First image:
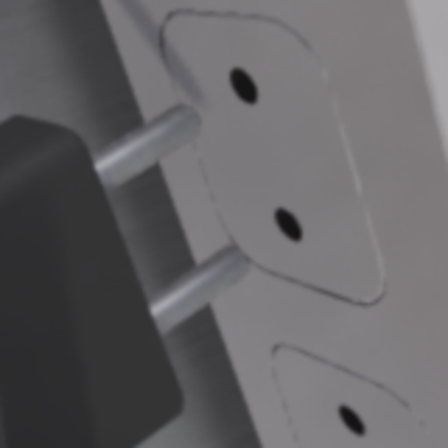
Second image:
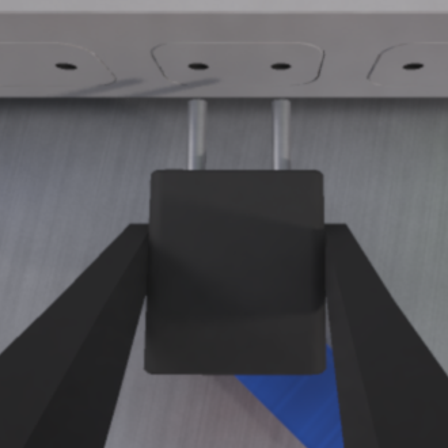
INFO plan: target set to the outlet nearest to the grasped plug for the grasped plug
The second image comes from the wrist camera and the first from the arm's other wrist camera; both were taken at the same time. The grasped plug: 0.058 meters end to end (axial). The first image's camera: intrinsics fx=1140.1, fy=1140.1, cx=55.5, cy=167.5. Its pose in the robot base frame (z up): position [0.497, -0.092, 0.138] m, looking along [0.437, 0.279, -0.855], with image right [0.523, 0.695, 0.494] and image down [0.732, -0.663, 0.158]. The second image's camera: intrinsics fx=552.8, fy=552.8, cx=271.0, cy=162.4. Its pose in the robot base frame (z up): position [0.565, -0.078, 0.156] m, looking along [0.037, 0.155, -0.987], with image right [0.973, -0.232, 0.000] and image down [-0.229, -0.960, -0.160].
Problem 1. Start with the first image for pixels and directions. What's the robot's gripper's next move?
It's lined up and straight, so guide it straight in.
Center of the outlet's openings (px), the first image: [266, 157]
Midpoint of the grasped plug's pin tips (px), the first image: [216, 189]
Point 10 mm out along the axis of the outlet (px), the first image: [203, 197]
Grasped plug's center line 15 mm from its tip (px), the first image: [116, 254]
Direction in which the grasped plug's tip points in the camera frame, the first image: [0.80, -0.47, 0.37]
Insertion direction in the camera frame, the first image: [0.80, -0.48, 0.37]
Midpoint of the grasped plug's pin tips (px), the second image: [239, 100]
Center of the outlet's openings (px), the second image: [239, 66]
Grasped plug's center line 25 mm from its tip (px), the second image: [238, 210]
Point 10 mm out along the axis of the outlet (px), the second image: [239, 108]
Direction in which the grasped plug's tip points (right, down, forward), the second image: [0.00, -0.99, 0.16]
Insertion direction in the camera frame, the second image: [0.00, -0.99, 0.16]
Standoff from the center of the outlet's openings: 8.1 mm
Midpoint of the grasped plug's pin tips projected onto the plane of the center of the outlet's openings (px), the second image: [239, 66]
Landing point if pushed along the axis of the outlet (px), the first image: [267, 157]
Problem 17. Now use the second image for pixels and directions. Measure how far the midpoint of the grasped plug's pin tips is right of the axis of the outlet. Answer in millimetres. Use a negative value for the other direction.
0.0
